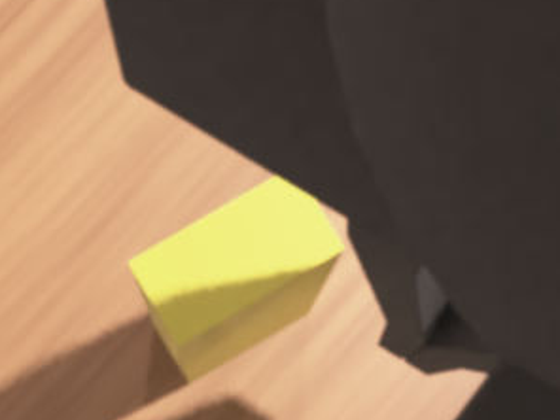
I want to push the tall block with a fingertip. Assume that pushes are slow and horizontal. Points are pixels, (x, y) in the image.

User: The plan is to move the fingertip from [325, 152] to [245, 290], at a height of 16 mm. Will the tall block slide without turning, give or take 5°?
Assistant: Yes.
